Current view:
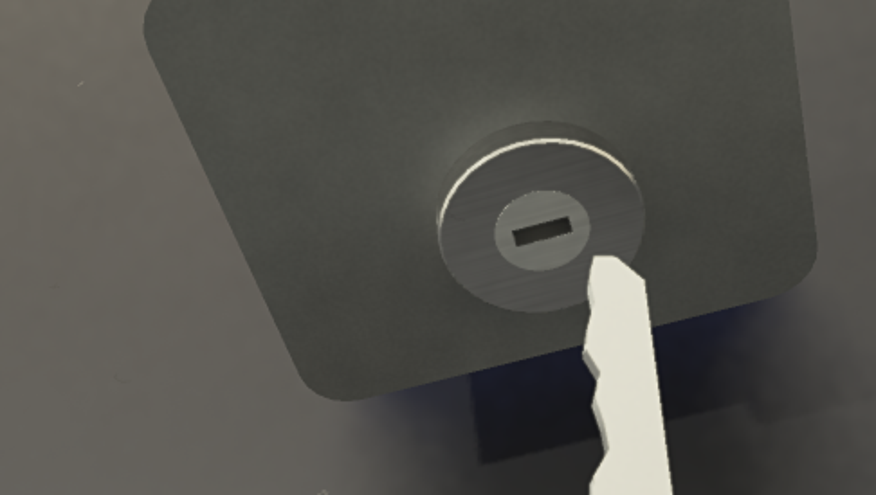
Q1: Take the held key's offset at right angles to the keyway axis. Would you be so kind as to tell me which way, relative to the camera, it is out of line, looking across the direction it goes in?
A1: Toward the camera
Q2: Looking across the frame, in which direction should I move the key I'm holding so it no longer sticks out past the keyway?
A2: To the left.
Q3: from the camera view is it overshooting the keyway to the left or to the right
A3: to the right
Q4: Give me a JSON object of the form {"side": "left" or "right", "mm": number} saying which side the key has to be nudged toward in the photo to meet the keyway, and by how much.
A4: {"side": "left", "mm": 6.5}
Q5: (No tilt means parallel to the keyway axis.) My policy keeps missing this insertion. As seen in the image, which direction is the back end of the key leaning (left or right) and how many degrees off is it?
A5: Left, 10 degrees
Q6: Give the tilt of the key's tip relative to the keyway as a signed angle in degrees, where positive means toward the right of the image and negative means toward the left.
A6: +10°
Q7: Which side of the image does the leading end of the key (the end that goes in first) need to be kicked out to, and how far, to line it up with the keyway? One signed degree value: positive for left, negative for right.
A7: 10°
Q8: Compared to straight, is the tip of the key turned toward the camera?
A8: Yes
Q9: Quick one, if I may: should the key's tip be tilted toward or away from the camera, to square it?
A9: Away
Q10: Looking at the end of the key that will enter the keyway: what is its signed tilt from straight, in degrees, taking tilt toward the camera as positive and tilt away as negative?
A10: 24°
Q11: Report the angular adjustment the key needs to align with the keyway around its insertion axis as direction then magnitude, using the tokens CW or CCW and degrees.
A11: CCW 15
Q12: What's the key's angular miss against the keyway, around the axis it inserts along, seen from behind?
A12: 15 degrees clockwise
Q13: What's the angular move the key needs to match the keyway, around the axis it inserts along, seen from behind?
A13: 15 degrees counterclockwise
